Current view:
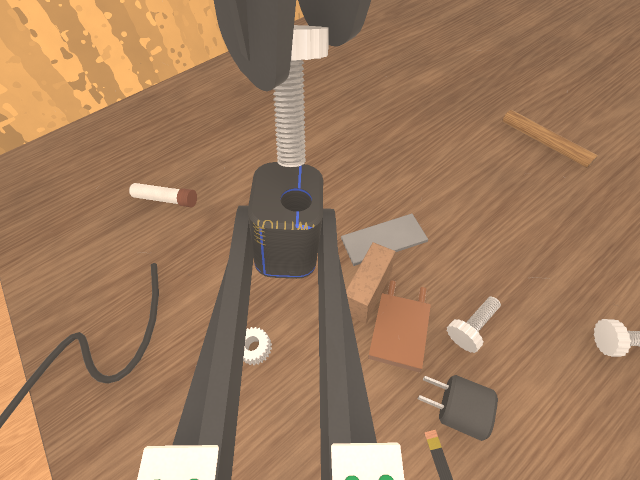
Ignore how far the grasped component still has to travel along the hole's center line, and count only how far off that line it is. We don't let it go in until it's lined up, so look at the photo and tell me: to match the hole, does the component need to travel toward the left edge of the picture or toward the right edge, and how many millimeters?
Toward the right edge, 2.0 mm
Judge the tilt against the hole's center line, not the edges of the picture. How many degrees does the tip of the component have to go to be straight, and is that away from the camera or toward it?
20.3°, away from the camera
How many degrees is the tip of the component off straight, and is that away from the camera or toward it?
20.3°, toward the camera
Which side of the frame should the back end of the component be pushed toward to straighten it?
Right
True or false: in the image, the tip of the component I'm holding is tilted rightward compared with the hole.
True
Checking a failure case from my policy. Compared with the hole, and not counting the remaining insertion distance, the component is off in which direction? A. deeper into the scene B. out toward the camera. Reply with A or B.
A
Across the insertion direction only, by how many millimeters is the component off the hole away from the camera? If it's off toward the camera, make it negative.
+11.7 mm
